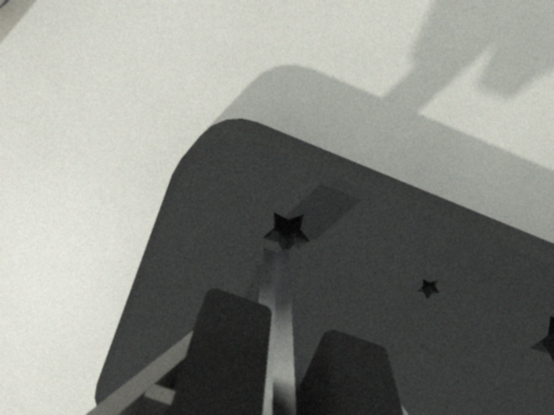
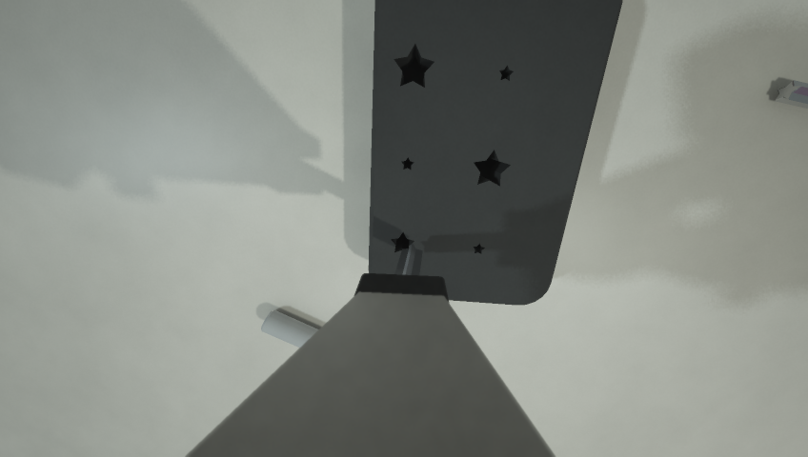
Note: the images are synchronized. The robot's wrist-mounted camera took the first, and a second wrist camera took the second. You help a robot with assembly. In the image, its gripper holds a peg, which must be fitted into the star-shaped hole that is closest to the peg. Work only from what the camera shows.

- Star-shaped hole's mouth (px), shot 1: (287, 232)
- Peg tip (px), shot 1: (275, 263)
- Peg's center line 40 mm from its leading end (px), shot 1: (272, 373)
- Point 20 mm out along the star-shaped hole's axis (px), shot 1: (284, 274)
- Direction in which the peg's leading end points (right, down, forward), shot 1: [0.01, -0.25, 0.97]
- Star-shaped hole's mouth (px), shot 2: (402, 243)
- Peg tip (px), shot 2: (412, 252)
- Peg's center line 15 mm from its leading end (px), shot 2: (408, 270)
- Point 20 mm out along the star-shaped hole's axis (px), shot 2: (400, 265)
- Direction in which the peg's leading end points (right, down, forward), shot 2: [0.11, -0.31, 0.94]
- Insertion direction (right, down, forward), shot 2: [0.04, -0.32, 0.95]
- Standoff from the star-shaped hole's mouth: 7.3 mm
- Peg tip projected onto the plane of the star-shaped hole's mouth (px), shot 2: (412, 245)
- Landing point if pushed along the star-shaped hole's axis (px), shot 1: (277, 249)
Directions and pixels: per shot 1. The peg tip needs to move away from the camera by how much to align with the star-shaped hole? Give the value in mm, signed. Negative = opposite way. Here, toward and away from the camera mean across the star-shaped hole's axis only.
-3.8
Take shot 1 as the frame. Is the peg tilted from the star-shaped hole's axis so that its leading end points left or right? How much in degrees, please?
Left, 1°
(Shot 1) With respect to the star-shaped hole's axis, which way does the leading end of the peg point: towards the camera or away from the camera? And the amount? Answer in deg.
Away, 4°
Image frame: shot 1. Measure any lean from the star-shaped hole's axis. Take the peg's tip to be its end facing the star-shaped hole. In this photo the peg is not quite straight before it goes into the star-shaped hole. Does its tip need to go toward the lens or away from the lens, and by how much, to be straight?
Toward the lens, 4°
